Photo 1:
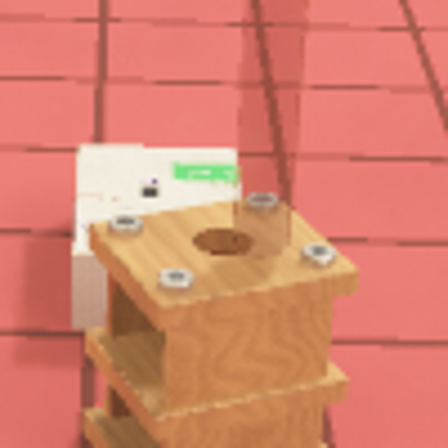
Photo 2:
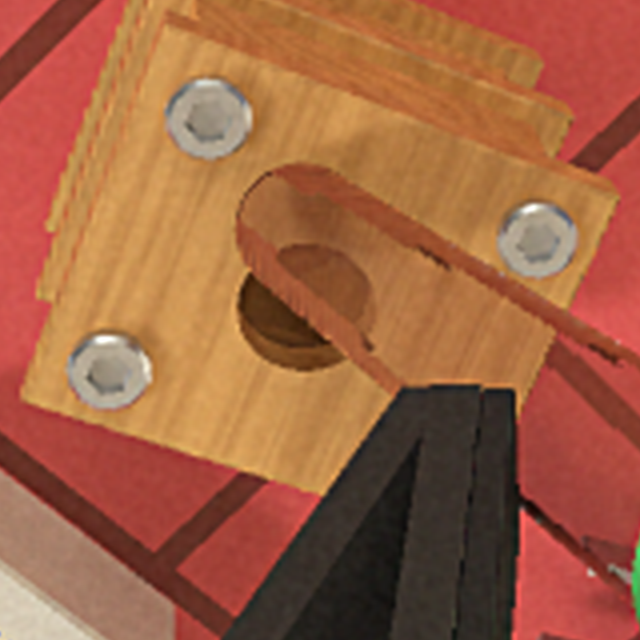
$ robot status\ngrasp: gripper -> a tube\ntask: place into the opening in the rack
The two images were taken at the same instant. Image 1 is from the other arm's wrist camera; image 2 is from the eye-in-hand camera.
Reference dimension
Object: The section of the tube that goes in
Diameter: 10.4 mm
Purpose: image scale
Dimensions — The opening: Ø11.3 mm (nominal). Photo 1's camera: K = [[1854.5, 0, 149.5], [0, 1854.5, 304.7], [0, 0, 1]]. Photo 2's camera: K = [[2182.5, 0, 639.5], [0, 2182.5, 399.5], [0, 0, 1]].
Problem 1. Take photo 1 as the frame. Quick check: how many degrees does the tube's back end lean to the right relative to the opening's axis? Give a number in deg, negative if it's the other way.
0
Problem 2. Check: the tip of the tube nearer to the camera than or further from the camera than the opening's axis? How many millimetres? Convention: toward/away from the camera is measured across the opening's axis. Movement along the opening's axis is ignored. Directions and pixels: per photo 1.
4.7 mm nearer
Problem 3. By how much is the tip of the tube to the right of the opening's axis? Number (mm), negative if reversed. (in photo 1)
6.8
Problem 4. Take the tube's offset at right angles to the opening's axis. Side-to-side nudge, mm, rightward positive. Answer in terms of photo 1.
-6.8 mm
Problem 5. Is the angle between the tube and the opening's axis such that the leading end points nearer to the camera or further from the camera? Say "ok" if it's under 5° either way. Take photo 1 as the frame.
Further
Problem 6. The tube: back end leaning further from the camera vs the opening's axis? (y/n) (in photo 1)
No
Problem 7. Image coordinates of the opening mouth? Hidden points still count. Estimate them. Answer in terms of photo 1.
[223, 241]
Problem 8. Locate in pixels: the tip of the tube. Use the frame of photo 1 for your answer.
[260, 241]
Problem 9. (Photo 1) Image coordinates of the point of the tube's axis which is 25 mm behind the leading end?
[267, 132]
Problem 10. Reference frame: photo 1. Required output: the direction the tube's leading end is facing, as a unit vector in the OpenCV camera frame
[-0.01, 0.73, 0.69]
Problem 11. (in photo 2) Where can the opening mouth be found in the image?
[306, 308]
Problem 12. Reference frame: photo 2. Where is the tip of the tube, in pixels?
[297, 225]
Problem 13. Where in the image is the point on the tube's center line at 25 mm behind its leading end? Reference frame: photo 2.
[386, 290]
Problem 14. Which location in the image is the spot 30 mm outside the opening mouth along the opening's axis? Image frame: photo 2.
[331, 467]
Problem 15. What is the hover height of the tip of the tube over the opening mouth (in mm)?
2.9
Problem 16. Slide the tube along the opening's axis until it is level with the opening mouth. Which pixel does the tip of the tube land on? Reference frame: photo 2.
[295, 213]
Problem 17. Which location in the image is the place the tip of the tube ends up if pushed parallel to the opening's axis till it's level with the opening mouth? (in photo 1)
[259, 256]
